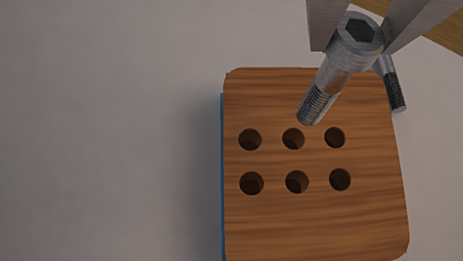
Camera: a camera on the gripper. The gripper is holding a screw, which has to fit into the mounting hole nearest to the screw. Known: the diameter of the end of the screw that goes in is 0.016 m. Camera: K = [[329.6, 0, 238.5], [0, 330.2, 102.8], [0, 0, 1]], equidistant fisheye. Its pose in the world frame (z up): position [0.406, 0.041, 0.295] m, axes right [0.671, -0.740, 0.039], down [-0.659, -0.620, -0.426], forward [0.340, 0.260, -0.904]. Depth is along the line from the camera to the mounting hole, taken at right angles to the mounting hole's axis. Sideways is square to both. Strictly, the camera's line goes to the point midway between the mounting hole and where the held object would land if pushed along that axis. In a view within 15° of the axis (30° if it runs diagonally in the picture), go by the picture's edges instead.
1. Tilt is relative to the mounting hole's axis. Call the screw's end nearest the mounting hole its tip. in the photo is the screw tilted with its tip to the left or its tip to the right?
left
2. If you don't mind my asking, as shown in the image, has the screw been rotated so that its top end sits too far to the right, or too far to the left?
Its top end sits 1.6° too far to the right.
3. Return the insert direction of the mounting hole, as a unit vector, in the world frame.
[0.00, 0.00, -1.00]
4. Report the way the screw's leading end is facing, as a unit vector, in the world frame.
[-0.07, 0.02, -1.00]
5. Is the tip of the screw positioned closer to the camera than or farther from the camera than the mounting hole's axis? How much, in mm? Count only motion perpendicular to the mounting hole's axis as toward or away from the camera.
0.9 mm farther
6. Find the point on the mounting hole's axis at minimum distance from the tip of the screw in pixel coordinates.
[306, 116]
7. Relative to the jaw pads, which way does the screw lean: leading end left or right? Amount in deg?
5.7° left
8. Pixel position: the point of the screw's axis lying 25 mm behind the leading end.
[320, 95]
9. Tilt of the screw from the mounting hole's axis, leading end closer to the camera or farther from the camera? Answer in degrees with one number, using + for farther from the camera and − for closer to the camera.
-3.9
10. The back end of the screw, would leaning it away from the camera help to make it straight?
No
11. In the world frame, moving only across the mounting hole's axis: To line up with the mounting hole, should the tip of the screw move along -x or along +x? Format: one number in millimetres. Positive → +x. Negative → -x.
-0.9
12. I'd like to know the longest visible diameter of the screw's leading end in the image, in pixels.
24
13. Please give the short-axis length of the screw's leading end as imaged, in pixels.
20
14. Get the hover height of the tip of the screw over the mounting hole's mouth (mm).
41.8
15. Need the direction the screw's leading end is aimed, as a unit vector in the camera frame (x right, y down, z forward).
[-0.10, 0.46, 0.88]
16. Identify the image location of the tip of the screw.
[307, 115]
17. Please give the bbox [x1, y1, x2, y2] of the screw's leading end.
[296, 104, 319, 125]
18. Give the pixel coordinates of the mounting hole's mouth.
[293, 138]
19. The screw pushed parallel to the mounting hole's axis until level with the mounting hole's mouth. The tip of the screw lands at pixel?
[294, 137]
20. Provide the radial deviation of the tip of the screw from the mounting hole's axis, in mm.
0.9
